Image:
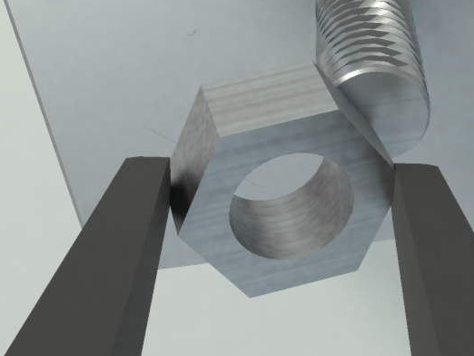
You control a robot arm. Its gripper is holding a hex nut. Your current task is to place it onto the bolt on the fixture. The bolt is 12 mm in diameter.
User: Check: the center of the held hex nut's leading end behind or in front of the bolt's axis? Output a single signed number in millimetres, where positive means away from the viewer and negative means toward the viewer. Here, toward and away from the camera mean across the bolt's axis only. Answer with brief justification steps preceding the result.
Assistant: Leading end at [268, 151], bolt at [374, 117]
Gap along the axis ≈ 2.8 mm
Pushed straight on, it lands at [269, 136]
Its miss has a component of 15.7 px away from the viewer
Scale that way ≈ 8.16 px/mm
Offset = 15.7 / 8.16 = 1.9 mm
=> 1.9

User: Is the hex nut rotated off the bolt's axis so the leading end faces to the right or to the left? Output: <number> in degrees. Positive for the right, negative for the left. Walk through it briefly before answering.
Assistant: Leading end at [268, 151]
10 mm back along its center line: [291, 206]
If it were straight, that would be at [266, 209]
The difference has a component of 25.8 px to the right
At about 10.56 px/mm, that's 25.8 / 10.56 = 2.4 mm
Its rear end leans asin(2.4 / 10) = 14° that way, so its leading end points to the left
=> -14

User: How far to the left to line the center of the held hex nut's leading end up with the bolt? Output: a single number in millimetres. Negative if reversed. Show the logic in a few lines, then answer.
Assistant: Leading end at [268, 151], bolt at [374, 117]
Gap along the axis ≈ 2.8 mm
Pushed straight on, it lands at [269, 136]
Its miss has a component of 106.1 px to the left
Scale that way ≈ 9.63 px/mm
Offset = 106.1 / 9.63 = 11.0 mm
=> -11.0

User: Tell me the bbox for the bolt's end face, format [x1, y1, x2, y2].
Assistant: [319, 68, 430, 163]

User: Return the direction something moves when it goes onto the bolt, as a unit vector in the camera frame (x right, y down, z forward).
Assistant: [0.01, -0.52, 0.85]

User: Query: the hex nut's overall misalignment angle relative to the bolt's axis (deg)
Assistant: 14°
